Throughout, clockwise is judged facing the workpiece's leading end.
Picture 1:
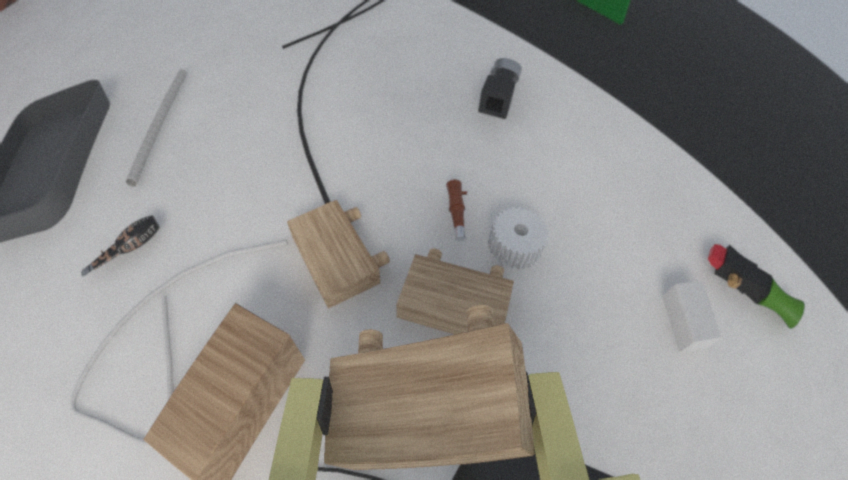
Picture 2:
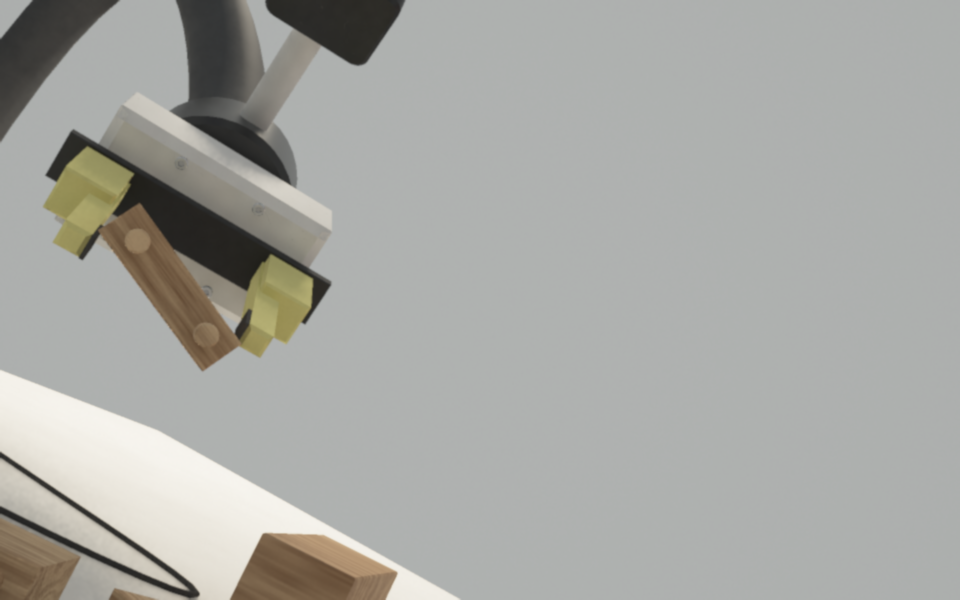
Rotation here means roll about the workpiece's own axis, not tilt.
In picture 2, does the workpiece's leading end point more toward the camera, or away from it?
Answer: Toward

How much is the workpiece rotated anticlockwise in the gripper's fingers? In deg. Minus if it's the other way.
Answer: -25
